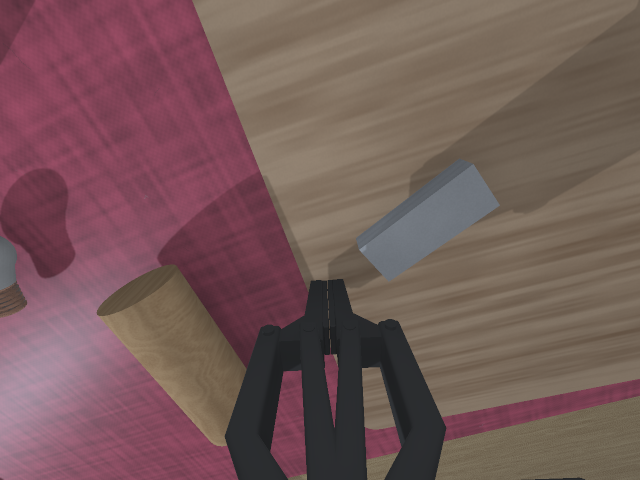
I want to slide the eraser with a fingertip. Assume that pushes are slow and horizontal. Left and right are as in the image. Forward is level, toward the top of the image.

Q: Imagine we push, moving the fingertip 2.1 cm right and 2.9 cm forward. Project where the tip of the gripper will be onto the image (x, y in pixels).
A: (375, 240)

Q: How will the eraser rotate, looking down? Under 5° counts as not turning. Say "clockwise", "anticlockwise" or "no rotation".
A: clockwise
